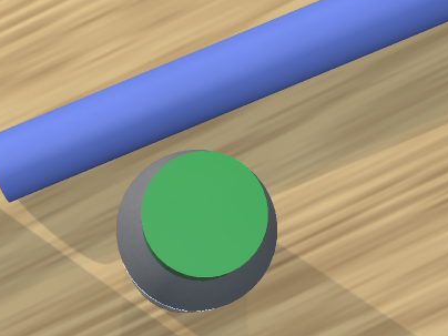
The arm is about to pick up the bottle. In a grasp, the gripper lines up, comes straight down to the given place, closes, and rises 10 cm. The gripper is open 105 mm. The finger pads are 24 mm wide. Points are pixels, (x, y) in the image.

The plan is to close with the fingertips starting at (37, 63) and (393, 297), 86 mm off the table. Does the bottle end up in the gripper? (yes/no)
yes
